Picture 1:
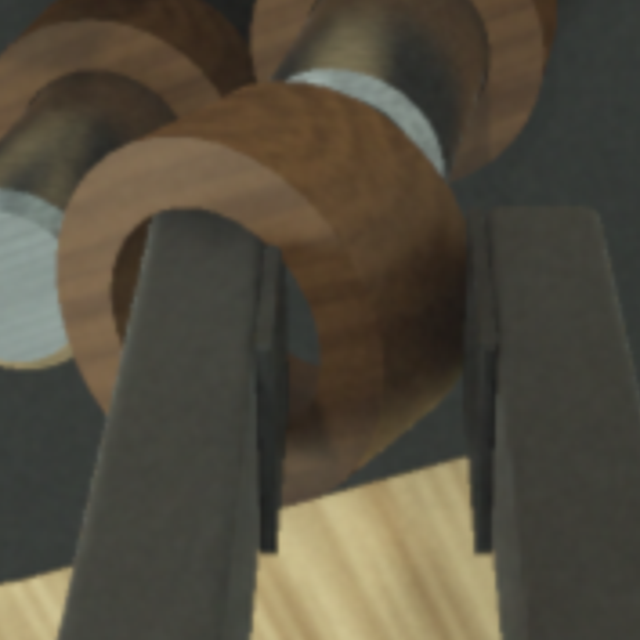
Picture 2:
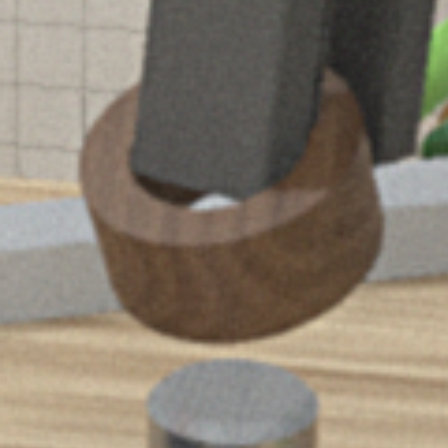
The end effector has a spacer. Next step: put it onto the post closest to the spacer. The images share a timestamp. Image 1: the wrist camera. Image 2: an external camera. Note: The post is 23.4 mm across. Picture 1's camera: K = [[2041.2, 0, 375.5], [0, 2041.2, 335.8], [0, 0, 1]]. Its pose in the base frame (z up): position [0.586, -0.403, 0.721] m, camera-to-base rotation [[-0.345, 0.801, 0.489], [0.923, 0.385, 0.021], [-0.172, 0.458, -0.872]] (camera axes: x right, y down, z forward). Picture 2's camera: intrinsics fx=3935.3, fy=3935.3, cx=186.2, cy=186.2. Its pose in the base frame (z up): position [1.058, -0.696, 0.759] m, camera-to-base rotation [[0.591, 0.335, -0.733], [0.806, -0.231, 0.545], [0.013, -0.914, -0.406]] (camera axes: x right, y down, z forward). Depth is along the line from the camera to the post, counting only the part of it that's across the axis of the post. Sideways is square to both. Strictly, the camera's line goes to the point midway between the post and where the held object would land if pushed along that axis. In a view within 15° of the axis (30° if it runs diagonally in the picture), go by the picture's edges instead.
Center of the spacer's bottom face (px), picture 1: [318, 260]
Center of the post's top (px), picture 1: [335, 177]
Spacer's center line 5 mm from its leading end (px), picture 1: [290, 278]
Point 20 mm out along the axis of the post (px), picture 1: [297, 254]
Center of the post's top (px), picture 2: [233, 390]
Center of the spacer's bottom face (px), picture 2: [246, 246]
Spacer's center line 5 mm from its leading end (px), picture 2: [238, 218]
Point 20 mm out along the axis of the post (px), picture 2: [236, 255]
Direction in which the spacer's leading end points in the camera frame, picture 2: [0.21, 0.73, 0.65]
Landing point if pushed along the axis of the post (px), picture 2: [243, 384]
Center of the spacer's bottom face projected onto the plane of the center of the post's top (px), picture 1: [355, 180]
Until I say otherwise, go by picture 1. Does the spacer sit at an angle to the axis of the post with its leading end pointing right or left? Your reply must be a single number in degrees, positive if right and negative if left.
20
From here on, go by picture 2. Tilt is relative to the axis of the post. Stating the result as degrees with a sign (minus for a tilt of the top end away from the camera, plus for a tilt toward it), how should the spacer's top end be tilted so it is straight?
-18°
